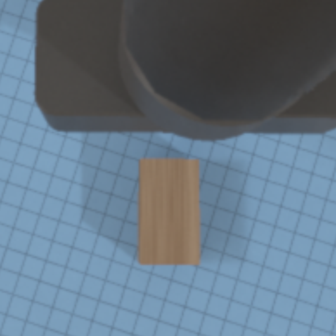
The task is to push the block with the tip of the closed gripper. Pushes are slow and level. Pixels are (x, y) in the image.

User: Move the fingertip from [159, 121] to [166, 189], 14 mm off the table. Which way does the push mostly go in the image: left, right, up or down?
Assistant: down

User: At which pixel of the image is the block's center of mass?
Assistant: [167, 211]

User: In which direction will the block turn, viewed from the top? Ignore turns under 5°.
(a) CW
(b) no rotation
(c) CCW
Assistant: b
